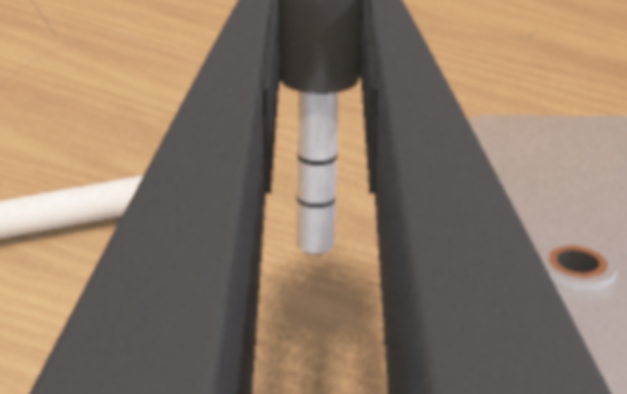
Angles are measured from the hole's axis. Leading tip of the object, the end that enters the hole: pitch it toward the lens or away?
Away
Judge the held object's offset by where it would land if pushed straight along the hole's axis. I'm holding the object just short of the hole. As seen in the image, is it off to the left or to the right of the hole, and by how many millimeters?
To the left, 43.0 mm
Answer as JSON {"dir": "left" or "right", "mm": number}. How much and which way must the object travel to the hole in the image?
{"dir": "right", "mm": 43.0}
